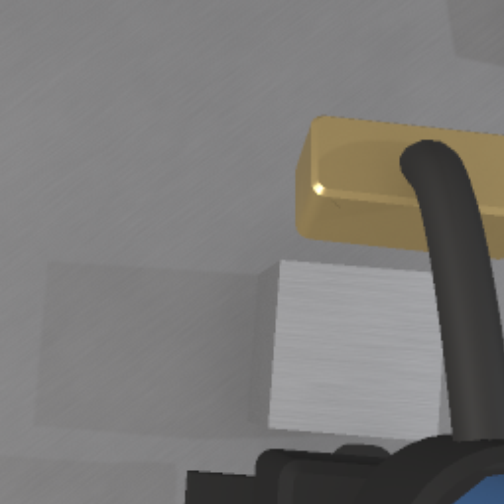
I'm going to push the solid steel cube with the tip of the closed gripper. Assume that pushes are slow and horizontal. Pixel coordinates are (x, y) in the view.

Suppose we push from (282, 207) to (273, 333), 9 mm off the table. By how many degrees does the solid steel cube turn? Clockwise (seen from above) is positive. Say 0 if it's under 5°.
-28
